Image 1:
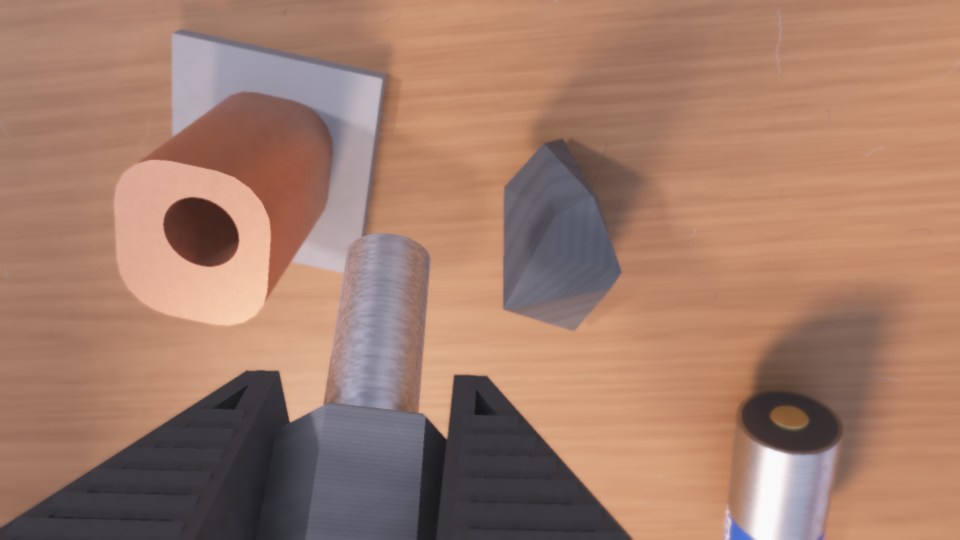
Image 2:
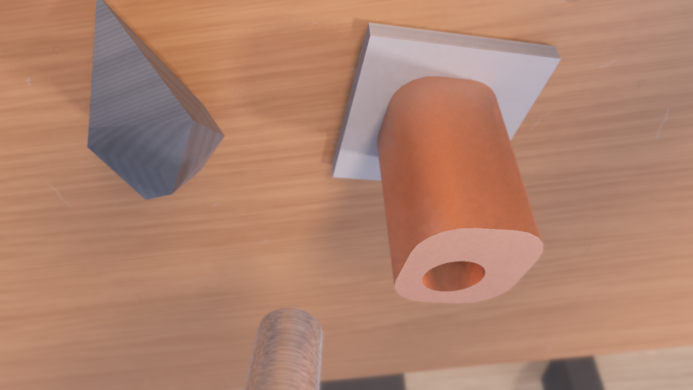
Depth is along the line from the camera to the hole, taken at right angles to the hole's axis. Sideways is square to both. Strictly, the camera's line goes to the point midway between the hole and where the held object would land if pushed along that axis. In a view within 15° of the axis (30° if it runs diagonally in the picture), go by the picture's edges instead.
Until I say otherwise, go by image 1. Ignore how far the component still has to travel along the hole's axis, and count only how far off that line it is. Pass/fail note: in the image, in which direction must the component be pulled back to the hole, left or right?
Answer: Left
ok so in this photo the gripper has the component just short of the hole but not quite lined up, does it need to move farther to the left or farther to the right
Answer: farther to the left
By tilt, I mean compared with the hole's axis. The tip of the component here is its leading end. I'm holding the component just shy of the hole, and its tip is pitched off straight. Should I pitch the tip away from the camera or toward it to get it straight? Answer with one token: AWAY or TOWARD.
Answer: AWAY
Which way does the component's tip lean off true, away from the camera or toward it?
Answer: Toward
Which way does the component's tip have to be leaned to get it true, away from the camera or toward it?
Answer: Away
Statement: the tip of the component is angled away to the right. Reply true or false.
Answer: false
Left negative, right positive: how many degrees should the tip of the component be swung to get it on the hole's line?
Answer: 18°
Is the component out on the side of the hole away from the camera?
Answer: No
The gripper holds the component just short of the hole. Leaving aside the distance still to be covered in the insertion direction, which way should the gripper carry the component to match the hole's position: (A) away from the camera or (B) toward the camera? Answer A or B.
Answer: A
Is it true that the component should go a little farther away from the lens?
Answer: Yes
